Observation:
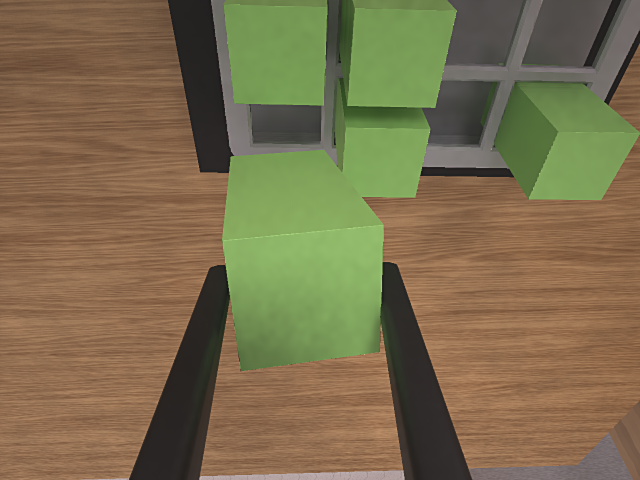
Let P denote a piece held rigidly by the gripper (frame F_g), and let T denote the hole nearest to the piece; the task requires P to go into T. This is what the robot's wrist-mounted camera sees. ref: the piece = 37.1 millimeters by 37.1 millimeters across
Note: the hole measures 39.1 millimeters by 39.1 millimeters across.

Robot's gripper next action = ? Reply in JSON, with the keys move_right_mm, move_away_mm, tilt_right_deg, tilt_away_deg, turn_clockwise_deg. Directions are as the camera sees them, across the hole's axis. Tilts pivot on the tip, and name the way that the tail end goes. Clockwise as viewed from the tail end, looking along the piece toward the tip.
{"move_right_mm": -1.3, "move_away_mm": -0.2, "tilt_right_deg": -6, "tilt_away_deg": 19, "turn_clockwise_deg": 2}
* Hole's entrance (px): (285, 113)
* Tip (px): (281, 197)
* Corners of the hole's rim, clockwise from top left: (246, 77), (322, 78), (320, 145), (252, 144)
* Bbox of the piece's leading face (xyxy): [230, 149, 326, 242]
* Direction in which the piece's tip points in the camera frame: [-0.16, -0.40, 0.90]
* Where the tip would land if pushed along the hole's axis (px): (288, 114)
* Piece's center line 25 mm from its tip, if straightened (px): (278, 237)
